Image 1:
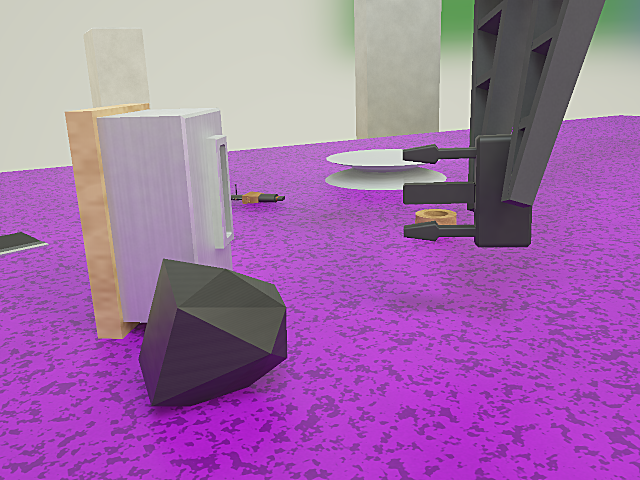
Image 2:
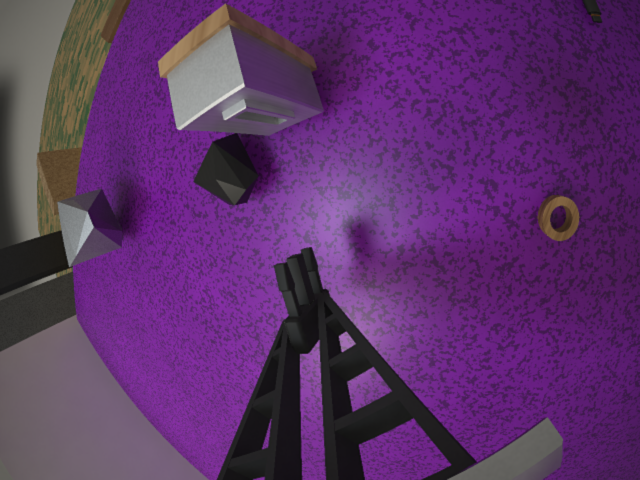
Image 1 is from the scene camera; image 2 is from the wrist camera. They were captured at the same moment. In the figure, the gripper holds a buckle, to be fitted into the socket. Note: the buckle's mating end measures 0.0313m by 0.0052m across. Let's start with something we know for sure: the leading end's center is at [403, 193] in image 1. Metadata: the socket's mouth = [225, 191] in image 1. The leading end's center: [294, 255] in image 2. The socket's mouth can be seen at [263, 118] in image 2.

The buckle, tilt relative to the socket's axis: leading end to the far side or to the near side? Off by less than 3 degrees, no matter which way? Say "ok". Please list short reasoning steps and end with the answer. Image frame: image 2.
Leading end at [294, 255]
30 mm back along its center line: [311, 317]
If it were straight, that would be at [314, 316]
The difference has a component of 0.1 px to the near side
At about 0.82 px/mm, that's 0.1 / 0.82 = 0.1 mm
Its tail end leans asin(0.1 / 30) = 0° that way
Answer: ok
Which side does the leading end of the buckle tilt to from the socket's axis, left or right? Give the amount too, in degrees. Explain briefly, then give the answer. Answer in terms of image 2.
Leading end at [294, 255]
30 mm back along its center line: [311, 317]
If it were straight, that would be at [314, 316]
The difference has a component of 2.2 px left
At about 2.16 px/mm, that's 2.2 / 2.16 = 1.0 mm
Its tail end leans asin(1.0 / 30) = 2° that way, so its leading end points right
Answer: 2 degrees right
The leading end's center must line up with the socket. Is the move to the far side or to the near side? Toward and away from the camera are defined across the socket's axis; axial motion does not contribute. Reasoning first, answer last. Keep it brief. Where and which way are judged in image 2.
Image 2: leading end at [294, 255], socket at [263, 118]
Image 1: leading end at [403, 193], socket at [225, 191]
Let g be the gap along the axis, d the offset away from image 2's camera, and s the offset to the right in image 2
s ≈ -3.9 mm
In image 2 it looks 58.7 mm out along the axis: 0.95 g + 0.31 d + 0.01 s = 58.7
In image 1 it looks 1.1 mm across the axis (down is positive): 0.93 d + 0.36 s = 1.1
Solving: g = 61.0 mm, d = 2.7 mm
Answer: near side
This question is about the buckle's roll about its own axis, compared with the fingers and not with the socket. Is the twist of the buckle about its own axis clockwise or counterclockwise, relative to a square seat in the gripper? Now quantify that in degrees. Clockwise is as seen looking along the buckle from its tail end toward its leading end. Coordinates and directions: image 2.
17 degrees counterclockwise
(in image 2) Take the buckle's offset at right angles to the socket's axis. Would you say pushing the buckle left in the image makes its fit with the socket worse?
Yes
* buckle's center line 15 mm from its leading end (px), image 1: [450, 192]
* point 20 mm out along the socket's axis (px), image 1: [282, 191]
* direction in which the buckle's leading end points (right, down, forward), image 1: [-0.98, 0.01, 0.18]
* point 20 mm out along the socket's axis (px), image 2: [275, 161]
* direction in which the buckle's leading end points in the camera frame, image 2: [-0.25, -0.96, -0.14]
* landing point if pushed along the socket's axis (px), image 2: [255, 123]
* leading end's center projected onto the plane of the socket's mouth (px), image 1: [221, 194]
